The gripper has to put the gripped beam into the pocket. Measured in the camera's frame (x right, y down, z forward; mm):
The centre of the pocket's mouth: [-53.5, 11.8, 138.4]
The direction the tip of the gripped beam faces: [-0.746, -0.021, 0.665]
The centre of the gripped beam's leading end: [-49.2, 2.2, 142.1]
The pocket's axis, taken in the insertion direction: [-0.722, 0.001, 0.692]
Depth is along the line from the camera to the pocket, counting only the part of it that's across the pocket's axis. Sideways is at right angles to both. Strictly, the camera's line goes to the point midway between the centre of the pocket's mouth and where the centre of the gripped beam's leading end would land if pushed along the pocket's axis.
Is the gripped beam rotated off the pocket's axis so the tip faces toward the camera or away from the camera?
Toward
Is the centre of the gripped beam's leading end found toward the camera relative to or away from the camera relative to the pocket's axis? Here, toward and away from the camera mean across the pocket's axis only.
Away
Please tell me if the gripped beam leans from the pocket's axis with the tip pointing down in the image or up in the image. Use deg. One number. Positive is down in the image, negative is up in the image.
-1
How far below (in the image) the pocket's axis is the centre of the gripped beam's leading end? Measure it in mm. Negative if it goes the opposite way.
-10.1
